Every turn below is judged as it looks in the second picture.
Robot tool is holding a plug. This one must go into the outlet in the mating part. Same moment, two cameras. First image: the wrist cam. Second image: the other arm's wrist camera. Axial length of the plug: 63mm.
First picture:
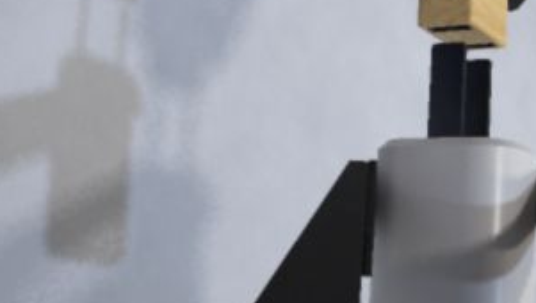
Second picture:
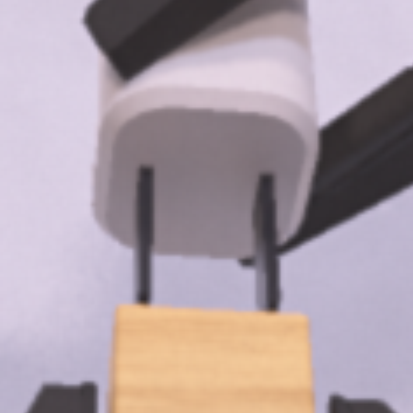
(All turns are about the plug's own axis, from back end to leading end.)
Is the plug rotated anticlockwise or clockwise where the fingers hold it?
clockwise
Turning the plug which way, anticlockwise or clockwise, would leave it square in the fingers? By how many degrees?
29° anticlockwise
